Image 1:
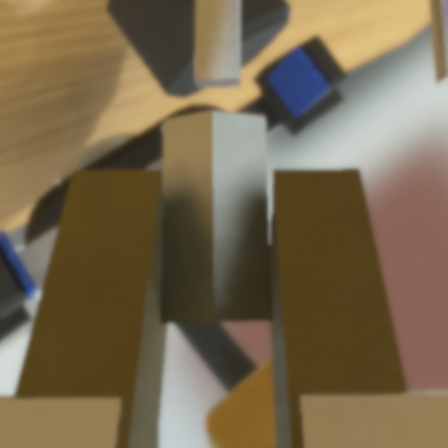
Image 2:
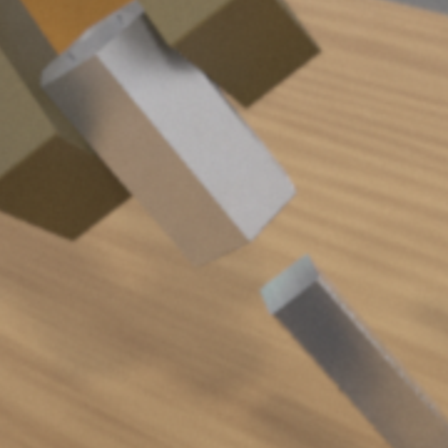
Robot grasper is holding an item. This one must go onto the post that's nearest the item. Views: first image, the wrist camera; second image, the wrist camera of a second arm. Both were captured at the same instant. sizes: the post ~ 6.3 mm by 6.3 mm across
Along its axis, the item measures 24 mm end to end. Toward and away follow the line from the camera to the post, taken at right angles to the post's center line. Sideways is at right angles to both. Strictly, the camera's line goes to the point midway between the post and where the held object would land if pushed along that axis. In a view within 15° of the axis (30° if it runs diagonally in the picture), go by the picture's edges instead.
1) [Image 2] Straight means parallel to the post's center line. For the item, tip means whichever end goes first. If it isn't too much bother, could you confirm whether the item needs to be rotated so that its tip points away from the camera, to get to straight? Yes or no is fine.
Yes

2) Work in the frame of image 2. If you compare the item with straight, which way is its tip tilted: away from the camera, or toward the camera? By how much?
Toward the camera, 6 degrees

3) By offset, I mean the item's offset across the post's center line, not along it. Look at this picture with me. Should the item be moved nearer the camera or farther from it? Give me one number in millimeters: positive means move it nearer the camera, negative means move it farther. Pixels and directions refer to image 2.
+5.2 mm
